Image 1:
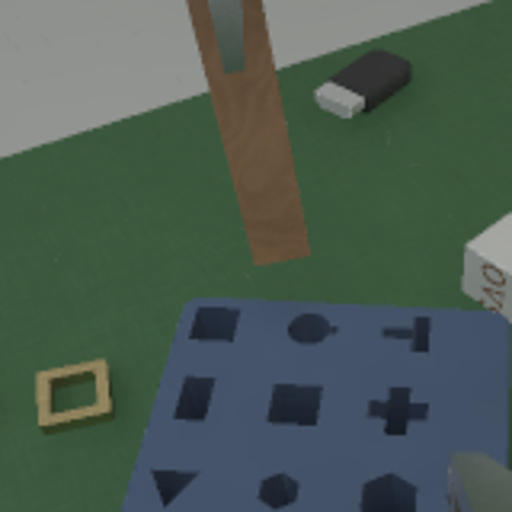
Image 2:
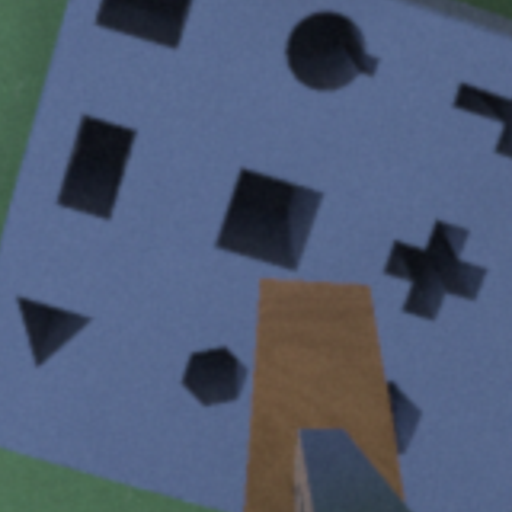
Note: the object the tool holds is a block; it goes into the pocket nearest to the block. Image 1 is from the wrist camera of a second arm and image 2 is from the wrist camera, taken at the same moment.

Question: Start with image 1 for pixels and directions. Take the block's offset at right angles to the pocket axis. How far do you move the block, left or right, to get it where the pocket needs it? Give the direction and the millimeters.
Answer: 2.8 mm left

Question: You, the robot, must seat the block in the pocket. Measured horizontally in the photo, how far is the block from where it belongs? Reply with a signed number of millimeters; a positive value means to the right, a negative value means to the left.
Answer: +2.8 mm

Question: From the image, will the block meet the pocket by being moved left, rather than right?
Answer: Yes

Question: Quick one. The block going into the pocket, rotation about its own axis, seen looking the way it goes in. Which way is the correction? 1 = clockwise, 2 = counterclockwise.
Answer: 1

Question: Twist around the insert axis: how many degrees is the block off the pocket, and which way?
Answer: 15°, counterclockwise

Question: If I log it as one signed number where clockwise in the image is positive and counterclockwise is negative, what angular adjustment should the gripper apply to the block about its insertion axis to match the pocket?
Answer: 15°

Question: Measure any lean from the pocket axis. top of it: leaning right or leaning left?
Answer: left

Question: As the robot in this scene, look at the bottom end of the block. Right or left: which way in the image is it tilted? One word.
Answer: right

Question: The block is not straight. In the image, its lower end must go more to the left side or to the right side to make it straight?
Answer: left

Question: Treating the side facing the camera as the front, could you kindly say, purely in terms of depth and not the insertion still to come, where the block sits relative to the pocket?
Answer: Behind it
